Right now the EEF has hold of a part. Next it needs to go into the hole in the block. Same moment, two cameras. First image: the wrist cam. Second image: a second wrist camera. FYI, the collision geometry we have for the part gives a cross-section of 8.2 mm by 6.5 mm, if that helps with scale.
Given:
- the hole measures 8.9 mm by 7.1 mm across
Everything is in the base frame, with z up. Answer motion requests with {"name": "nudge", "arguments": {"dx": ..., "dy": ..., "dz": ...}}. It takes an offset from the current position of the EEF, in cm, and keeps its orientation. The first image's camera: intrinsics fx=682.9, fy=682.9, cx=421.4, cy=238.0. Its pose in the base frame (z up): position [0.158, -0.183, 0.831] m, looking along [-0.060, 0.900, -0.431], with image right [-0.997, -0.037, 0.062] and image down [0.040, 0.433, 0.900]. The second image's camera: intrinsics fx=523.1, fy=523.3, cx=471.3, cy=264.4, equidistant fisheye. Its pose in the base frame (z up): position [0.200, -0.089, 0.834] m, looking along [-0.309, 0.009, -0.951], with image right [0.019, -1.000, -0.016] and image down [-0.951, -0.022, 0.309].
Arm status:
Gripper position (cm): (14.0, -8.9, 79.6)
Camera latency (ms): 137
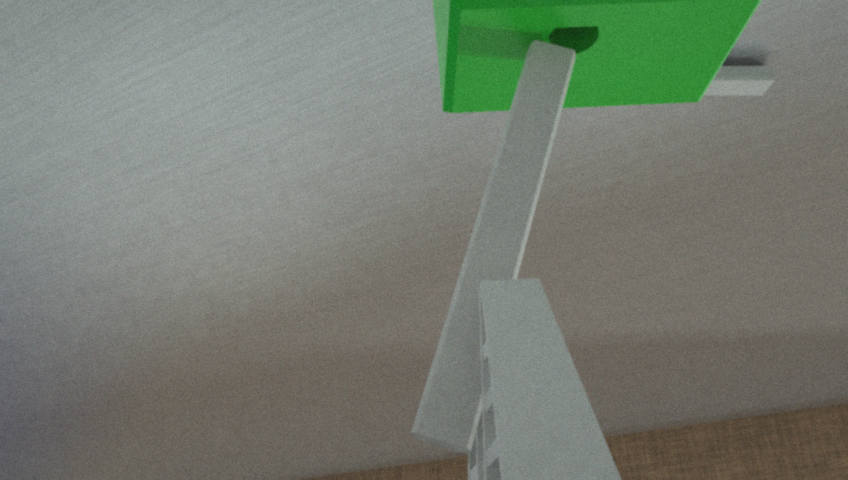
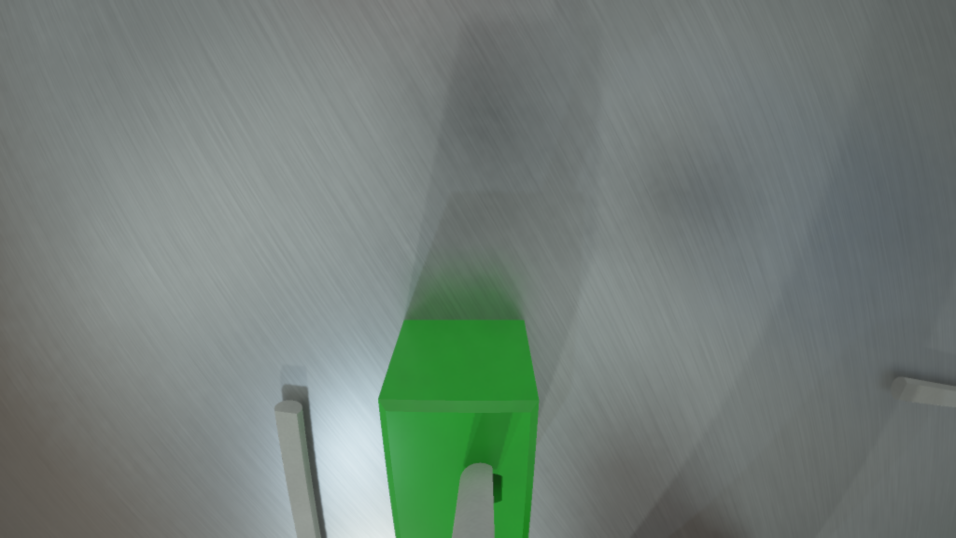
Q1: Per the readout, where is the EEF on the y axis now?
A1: -8.9 cm

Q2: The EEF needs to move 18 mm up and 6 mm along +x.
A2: {"name": "nudge", "arguments": {"dx": 0.6, "dy": 0.0, "dz": 1.8}}

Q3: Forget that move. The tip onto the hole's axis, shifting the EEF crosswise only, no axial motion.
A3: {"name": "nudge", "arguments": {"dx": -0.3, "dy": -0.2, "dz": 0.0}}
